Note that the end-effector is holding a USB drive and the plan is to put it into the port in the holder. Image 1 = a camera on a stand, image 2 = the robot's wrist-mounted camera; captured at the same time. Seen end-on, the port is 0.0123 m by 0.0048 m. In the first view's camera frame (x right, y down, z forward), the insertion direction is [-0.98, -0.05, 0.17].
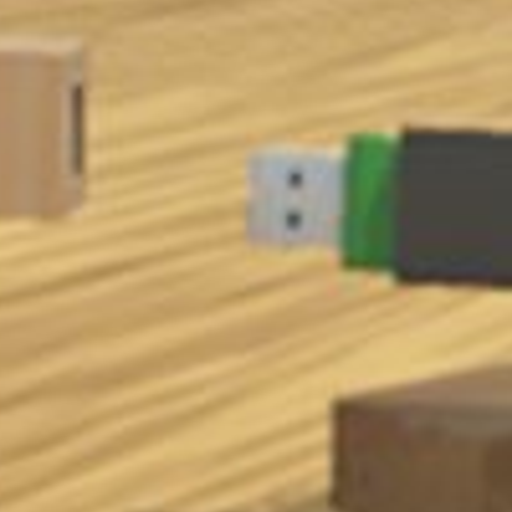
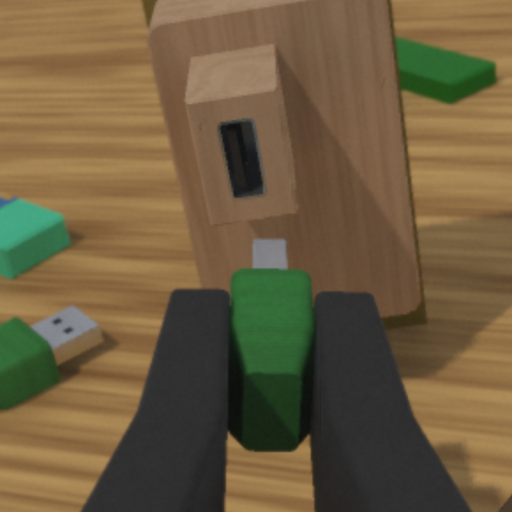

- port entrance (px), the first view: (77, 130)
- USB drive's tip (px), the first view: (252, 197)
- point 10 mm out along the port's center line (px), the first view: (155, 133)
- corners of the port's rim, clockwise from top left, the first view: (73, 84), (81, 78), (80, 175), (72, 181)
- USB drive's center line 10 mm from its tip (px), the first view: (331, 201)
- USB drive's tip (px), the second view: (268, 276)
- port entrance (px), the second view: (242, 160)
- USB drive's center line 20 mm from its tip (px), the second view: (270, 360)
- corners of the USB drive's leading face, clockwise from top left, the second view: (253, 238), (286, 238), (283, 314), (251, 313)
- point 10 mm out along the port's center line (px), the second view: (241, 189)
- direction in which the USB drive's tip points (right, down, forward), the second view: [0.02, -0.48, 0.88]
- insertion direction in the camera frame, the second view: [0.02, -0.48, 0.88]
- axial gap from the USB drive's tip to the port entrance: 2.2 cm
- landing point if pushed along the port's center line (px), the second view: (266, 204)
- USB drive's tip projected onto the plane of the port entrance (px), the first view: (80, 188)

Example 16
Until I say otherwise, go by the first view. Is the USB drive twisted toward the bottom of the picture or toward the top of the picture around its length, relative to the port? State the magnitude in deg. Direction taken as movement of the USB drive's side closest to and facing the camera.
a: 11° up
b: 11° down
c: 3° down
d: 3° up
a

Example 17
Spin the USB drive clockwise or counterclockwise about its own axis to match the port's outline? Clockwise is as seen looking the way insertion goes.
counterclockwise

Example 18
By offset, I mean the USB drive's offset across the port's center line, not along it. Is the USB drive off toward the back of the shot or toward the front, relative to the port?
Toward the back
